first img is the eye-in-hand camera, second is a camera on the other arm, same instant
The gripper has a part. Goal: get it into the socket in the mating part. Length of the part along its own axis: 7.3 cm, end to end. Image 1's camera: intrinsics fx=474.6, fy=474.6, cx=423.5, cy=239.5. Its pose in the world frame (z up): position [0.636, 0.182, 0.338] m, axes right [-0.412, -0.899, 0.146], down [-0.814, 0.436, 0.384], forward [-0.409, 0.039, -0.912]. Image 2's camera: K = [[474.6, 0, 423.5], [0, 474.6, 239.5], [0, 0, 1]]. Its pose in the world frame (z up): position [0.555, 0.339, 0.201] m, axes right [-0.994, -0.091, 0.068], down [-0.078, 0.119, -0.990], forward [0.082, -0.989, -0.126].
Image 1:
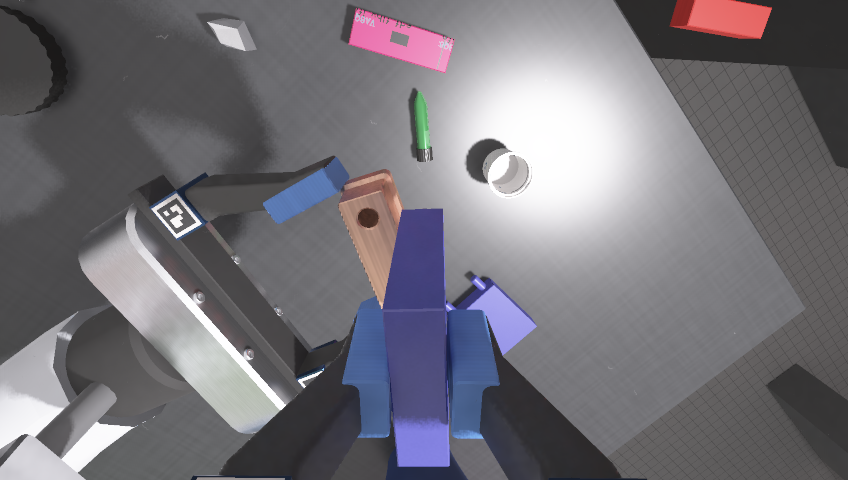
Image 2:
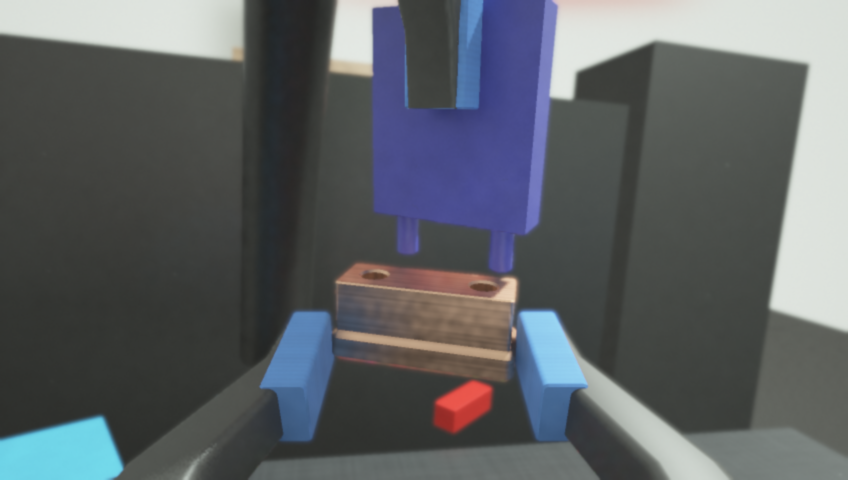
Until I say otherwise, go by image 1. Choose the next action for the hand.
Swing the part's rear end 2° right, pivoting on its tip. Turn it 15° counterclockwise, as seen from its rear end. Shift the part 17 mm left and 2 mm away from the camera. Then slide it straight in.

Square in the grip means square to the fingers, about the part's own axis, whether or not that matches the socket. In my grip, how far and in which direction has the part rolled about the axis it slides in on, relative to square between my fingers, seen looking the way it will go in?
3° counterclockwise

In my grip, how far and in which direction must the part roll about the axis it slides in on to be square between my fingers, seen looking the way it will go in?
3° clockwise

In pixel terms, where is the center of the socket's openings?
(383, 255)

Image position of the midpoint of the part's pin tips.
(426, 255)

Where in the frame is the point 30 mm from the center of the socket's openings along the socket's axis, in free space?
(376, 297)

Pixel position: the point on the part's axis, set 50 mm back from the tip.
(422, 336)

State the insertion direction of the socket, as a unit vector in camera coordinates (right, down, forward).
[-0.01, -0.42, 0.91]

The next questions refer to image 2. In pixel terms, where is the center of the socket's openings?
(427, 280)

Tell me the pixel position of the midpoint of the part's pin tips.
(451, 260)

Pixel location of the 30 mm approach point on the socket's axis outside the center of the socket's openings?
(431, 175)

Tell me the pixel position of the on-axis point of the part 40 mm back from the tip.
(456, 130)

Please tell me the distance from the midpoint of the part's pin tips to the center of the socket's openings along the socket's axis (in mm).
1 mm

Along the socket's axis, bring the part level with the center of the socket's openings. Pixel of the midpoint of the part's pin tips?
(451, 264)

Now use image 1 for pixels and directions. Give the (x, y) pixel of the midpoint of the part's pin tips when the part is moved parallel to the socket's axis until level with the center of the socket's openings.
(426, 253)

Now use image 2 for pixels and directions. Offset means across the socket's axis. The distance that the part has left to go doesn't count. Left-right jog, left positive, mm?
7 mm

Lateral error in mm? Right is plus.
7 mm
